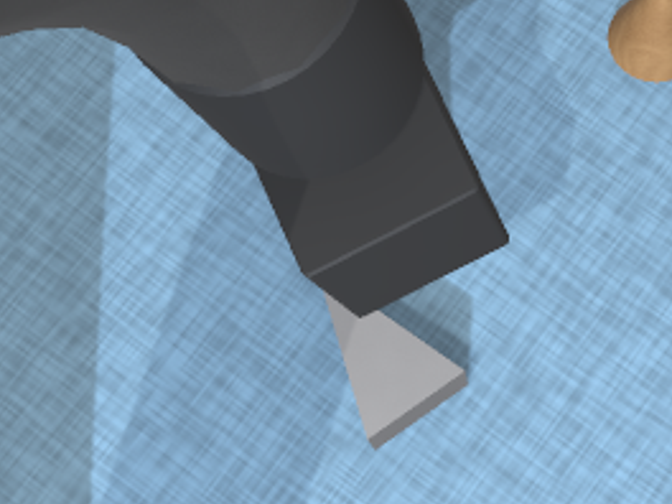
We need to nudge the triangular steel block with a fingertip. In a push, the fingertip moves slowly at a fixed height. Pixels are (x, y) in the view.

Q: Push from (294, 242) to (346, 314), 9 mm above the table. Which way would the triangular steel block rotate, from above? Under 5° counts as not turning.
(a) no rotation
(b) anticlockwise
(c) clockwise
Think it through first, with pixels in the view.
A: In the view, it goes mostly down.
The center of mass is at (386, 365).
The push's line passes through the center of mass.
Pushing down, through the center of mass, slides it with almost no turn.
Answer: a
